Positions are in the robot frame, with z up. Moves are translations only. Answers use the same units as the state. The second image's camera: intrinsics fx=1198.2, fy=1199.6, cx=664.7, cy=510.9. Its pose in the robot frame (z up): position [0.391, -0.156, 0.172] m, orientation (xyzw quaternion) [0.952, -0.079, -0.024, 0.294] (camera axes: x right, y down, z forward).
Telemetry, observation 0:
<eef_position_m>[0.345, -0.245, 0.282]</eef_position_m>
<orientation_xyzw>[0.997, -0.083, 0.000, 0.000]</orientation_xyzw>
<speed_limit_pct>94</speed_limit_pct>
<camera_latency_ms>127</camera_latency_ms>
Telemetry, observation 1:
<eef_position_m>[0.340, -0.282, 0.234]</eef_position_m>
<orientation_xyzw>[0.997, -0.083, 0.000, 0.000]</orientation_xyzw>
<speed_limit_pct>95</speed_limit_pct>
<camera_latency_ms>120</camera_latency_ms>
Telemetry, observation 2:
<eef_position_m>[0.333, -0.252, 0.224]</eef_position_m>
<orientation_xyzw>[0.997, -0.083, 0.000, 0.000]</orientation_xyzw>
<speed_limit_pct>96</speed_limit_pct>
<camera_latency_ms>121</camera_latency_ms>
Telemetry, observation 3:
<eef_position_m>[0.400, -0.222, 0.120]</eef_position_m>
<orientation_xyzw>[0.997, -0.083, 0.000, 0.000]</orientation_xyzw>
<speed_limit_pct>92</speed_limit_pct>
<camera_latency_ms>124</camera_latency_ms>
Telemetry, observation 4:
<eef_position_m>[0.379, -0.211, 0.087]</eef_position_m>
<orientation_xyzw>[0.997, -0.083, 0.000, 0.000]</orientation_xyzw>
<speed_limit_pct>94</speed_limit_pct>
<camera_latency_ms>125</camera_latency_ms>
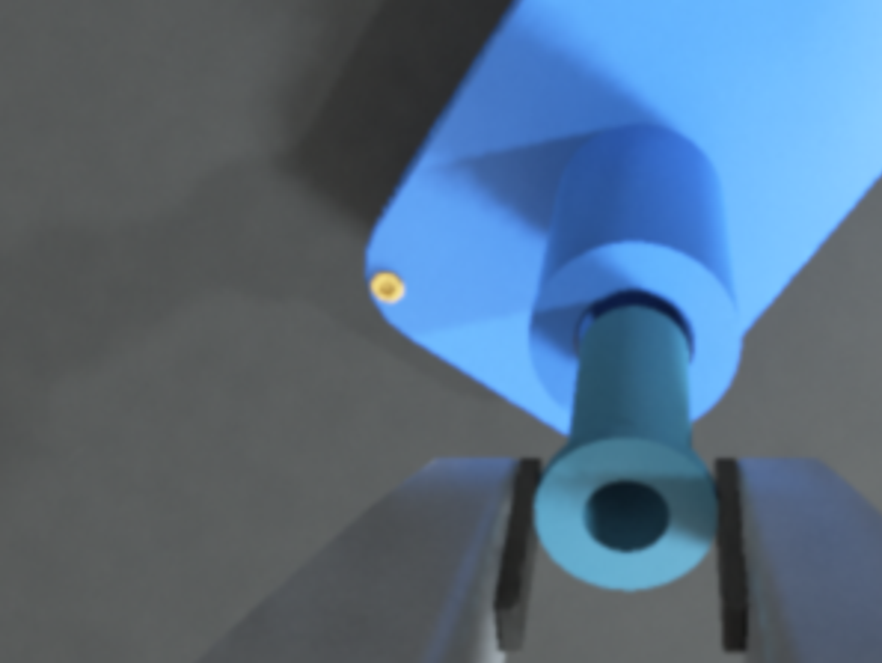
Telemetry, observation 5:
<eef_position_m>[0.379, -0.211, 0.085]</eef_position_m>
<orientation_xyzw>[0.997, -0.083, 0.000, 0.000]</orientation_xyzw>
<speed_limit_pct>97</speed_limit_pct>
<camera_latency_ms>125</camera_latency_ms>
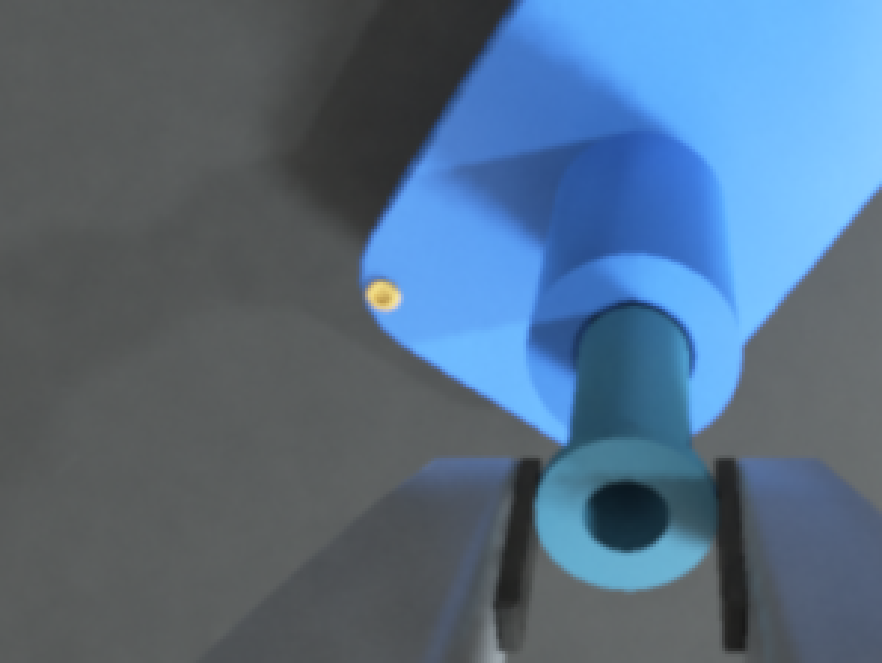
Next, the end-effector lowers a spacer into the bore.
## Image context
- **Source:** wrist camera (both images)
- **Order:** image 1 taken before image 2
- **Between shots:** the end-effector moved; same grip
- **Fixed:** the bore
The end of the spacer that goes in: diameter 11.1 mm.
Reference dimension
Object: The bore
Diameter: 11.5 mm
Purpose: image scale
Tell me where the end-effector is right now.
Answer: [0.379, -0.211, 0.085]
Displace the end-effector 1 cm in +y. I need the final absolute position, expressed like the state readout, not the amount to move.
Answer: [0.379, -0.201, 0.085]
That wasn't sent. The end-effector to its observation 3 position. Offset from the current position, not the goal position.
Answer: [0.021, -0.011, 0.035]
